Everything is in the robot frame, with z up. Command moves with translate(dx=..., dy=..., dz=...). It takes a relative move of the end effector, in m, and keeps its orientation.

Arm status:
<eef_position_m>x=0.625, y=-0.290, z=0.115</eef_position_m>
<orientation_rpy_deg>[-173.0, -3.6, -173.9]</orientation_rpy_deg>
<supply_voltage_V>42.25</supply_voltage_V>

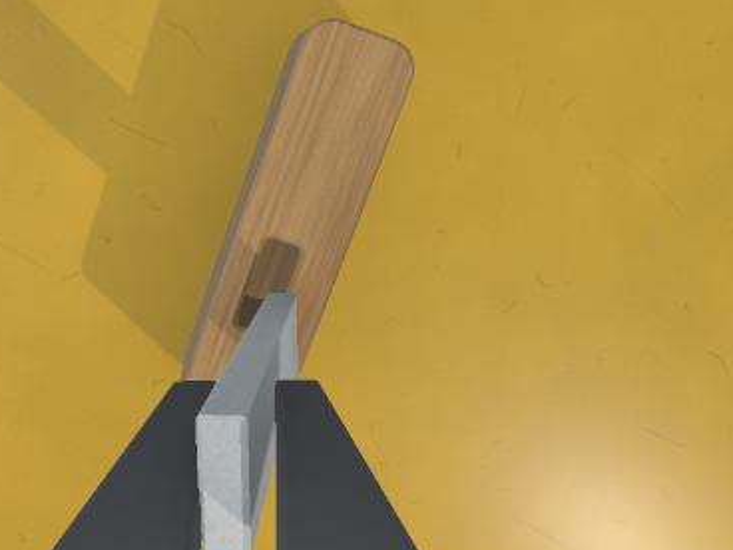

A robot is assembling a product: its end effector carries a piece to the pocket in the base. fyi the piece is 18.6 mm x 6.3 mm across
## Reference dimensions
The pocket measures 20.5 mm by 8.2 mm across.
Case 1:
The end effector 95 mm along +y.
translate(dx=0.000, dy=0.095, dz=0.000)
